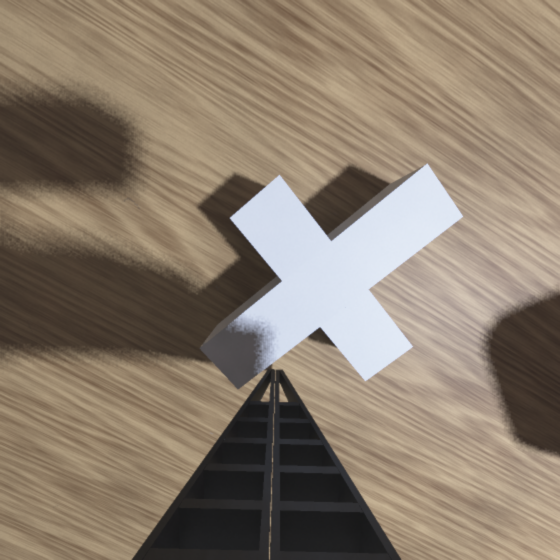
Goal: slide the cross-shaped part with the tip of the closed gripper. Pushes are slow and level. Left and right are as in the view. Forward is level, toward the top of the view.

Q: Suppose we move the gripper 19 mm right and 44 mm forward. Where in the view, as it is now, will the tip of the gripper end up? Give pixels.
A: [317, 285]

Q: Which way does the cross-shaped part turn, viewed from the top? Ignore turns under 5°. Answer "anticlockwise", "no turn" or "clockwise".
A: no turn

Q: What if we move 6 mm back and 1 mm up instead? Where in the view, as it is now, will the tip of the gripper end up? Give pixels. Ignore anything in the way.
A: [275, 387]

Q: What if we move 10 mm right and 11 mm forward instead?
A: [297, 354]

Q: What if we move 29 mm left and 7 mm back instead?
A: [214, 388]

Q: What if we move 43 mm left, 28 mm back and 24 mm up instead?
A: [165, 474]
